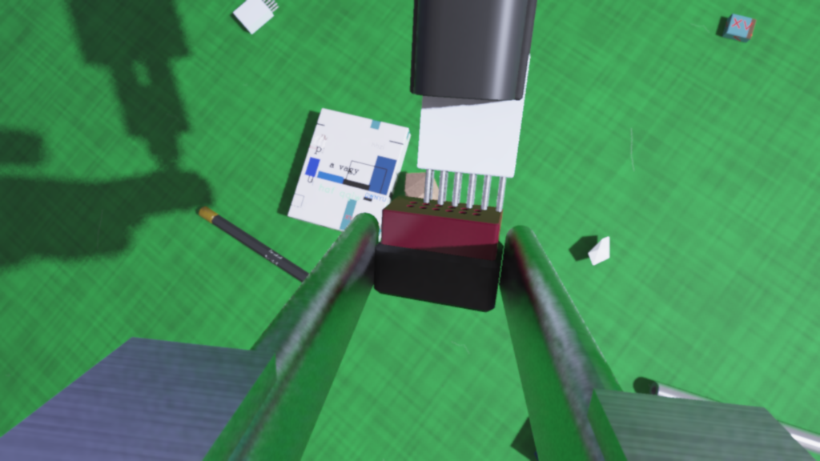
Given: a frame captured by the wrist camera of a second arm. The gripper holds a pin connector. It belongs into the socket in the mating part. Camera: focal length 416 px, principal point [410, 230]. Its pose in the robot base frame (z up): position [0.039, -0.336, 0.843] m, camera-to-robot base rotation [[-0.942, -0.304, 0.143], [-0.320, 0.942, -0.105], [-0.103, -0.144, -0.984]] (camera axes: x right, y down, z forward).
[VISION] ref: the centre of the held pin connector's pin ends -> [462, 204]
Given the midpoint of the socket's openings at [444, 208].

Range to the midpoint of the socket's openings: 11.1 cm
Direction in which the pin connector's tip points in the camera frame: [-0.06, 0.95, 0.29]
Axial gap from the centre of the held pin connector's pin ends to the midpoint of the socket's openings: 3.4 mm
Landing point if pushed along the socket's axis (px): [461, 218]
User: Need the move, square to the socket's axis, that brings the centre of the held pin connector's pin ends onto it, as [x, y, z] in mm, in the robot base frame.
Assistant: [5.3, -2.2, -6.4]
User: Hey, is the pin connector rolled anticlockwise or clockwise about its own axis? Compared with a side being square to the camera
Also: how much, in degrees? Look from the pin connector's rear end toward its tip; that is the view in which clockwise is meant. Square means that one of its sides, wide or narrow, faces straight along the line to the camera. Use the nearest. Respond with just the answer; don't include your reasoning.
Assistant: 7° clockwise
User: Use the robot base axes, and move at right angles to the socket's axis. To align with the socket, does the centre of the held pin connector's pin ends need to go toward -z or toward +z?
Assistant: -z
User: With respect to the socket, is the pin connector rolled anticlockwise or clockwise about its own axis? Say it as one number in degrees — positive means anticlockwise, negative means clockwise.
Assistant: 0
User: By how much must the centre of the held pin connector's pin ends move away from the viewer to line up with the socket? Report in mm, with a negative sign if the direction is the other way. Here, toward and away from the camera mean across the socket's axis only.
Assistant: 7.3
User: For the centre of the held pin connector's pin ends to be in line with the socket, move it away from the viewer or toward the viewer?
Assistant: Away
